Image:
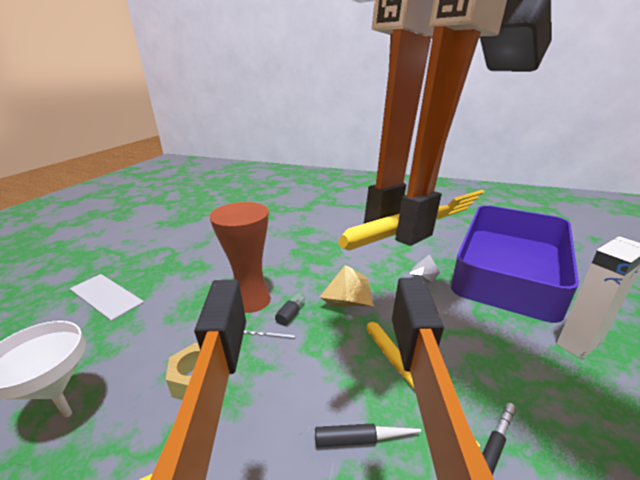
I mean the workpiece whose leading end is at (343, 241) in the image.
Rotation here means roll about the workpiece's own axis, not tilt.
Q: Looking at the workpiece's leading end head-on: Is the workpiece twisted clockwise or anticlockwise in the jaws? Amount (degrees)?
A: clockwise, 30 degrees
